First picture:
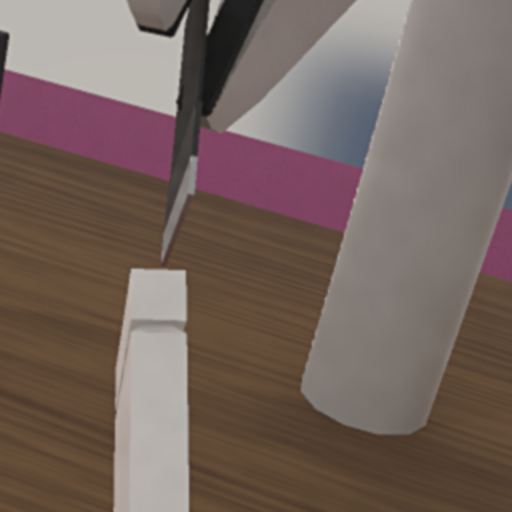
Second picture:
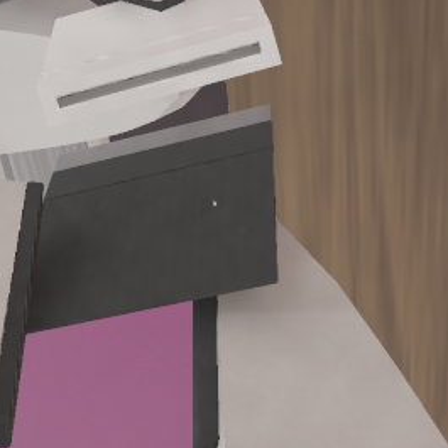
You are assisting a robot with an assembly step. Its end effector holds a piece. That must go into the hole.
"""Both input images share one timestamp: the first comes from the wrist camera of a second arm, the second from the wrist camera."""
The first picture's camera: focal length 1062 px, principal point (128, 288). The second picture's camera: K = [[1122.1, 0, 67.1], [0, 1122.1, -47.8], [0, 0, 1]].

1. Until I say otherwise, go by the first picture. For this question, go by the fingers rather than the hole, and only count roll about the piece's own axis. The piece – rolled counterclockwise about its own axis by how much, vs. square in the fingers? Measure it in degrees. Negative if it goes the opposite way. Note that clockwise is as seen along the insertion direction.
23

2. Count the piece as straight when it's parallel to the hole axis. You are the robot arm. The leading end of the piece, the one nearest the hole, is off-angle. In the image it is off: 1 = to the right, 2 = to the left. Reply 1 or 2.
2

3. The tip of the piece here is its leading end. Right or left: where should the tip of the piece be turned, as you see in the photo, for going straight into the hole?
right

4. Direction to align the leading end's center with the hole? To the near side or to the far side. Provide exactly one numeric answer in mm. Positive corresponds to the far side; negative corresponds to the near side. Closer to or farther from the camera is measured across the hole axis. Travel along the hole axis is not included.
0.3

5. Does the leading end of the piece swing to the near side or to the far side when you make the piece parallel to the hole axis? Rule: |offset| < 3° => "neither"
Near side

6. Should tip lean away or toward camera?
toward
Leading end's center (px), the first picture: (175, 233)
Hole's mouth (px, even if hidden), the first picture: (146, 325)
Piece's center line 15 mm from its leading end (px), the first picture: (187, 108)
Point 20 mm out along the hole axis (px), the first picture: (147, 160)
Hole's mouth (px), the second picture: (158, 76)
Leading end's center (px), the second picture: (163, 132)
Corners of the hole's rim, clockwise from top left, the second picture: (55, 98), (259, 42), (262, 53), (59, 109)
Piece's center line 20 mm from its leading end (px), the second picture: (147, 228)
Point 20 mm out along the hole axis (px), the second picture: (162, 134)
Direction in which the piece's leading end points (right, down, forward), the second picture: [0.16, -0.30, 0.94]
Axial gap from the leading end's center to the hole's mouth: 10.6 mm
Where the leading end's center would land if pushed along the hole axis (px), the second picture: (160, 101)
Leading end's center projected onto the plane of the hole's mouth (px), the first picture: (176, 324)

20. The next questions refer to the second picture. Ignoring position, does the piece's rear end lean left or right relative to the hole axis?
Left

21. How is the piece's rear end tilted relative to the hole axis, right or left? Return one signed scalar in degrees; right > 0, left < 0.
-6
